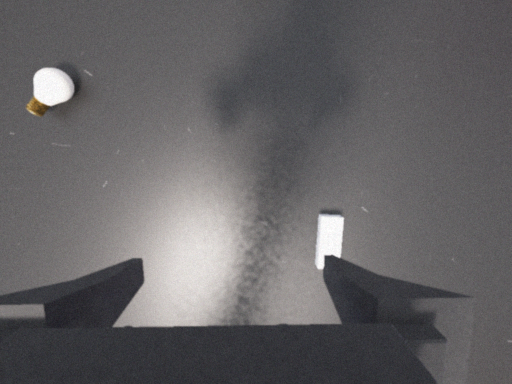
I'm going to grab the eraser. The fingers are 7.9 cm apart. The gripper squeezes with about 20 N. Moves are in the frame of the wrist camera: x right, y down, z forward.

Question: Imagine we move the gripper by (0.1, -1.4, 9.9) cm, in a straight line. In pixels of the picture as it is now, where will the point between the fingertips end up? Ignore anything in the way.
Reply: (245, 215)

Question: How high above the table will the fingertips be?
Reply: 4.7 cm

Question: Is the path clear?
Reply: Yes

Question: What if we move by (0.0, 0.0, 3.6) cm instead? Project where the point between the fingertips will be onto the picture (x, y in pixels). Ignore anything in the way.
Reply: (238, 249)

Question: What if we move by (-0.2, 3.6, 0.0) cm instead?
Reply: (228, 350)

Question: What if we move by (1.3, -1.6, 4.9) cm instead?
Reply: (260, 218)

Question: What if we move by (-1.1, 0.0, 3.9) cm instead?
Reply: (219, 248)
